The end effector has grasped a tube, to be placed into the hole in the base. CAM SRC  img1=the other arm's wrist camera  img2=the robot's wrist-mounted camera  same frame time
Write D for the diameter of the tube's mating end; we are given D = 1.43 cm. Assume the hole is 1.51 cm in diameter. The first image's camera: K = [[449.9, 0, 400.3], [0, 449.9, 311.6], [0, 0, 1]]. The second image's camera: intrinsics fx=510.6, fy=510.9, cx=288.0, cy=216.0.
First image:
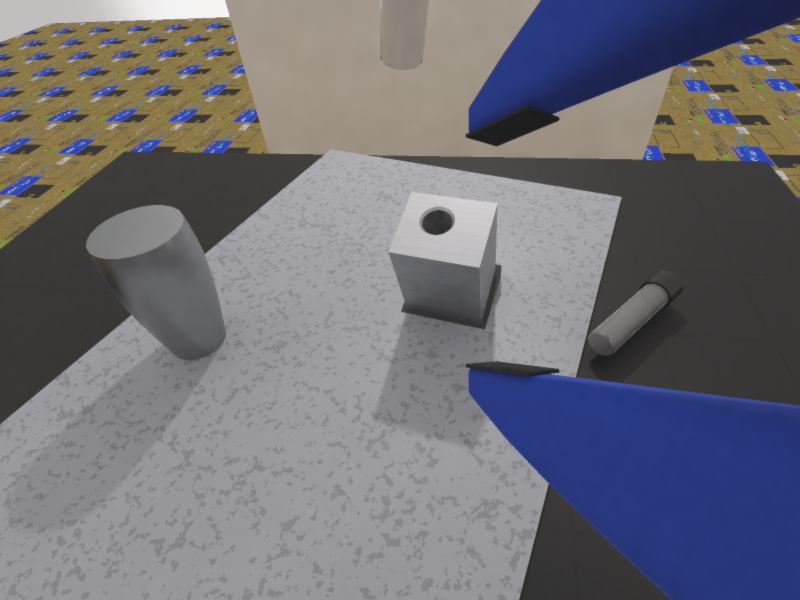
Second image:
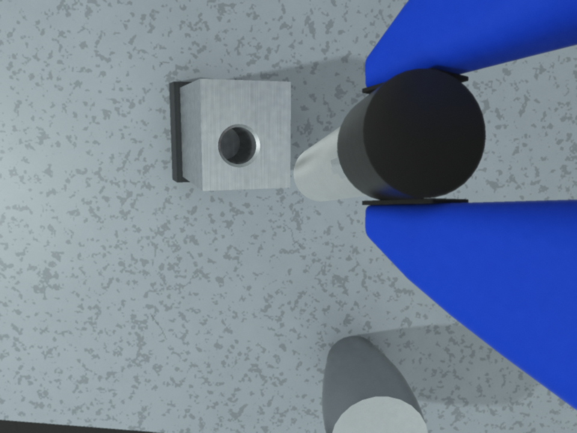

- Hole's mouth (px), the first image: (437, 220)
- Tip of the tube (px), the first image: (401, 59)
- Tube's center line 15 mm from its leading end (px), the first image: (404, 8)
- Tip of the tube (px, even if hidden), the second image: (320, 174)
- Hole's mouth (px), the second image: (239, 145)
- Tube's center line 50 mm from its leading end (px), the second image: (385, 148)
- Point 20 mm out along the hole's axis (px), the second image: (252, 148)
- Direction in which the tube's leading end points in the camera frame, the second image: [-0.15, 0.00, 0.99]
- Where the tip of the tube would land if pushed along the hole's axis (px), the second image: (241, 154)
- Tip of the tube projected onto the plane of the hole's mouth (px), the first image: (429, 221)

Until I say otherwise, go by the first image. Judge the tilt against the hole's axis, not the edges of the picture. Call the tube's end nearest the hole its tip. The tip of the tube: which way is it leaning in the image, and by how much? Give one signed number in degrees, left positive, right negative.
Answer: 14°

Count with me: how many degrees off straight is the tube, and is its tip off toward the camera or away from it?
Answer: 6 degrees, toward the camera.

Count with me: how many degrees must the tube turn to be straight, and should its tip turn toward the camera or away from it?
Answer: 6 degrees, away from the camera.

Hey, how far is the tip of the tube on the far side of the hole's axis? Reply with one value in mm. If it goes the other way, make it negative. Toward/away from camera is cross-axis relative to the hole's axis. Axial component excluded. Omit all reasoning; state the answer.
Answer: +0.6

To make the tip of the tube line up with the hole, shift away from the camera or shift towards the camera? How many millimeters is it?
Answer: Towards, 0.6 mm

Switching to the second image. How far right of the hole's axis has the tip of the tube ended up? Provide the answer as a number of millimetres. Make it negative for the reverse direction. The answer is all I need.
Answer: +0.9

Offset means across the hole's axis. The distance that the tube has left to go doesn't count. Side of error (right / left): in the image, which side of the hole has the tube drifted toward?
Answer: Right

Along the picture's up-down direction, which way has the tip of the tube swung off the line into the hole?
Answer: Downward
